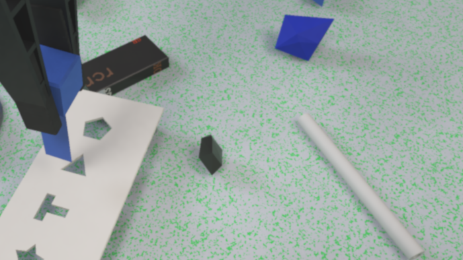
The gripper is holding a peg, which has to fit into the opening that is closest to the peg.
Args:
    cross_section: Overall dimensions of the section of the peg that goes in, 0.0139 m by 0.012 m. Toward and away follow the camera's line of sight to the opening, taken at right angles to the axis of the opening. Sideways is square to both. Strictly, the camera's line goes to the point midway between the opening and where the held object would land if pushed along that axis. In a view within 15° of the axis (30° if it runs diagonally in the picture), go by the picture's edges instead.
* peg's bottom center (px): x=62, y=151
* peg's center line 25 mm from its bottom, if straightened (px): x=50, y=119

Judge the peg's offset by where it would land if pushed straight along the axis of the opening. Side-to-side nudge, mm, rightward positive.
4.5 mm

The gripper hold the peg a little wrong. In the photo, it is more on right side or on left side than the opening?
Left side
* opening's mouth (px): x=76, y=166
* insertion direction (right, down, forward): [0.05, 0.63, 0.78]
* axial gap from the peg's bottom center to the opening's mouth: 17.8 mm
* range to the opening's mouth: 23.9 cm

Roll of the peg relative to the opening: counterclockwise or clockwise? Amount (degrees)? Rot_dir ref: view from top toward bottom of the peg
1 degree counterclockwise

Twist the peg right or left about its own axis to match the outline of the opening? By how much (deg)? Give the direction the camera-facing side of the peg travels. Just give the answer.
1 degree left
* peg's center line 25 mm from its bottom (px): x=57, y=120

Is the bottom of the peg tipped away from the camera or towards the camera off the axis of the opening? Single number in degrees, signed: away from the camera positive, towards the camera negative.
4

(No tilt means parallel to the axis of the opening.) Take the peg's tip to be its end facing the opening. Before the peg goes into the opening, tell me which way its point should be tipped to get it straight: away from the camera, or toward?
Toward

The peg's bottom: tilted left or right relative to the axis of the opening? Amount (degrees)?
6 degrees left
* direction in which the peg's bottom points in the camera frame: [-0.07, 0.60, 0.80]

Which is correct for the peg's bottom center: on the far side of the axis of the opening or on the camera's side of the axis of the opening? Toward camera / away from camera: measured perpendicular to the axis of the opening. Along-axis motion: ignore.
camera's side

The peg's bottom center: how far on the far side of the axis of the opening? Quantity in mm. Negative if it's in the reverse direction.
-1.8
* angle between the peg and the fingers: 7 degrees
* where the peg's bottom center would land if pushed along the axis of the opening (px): x=69, y=171
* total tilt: 7 degrees
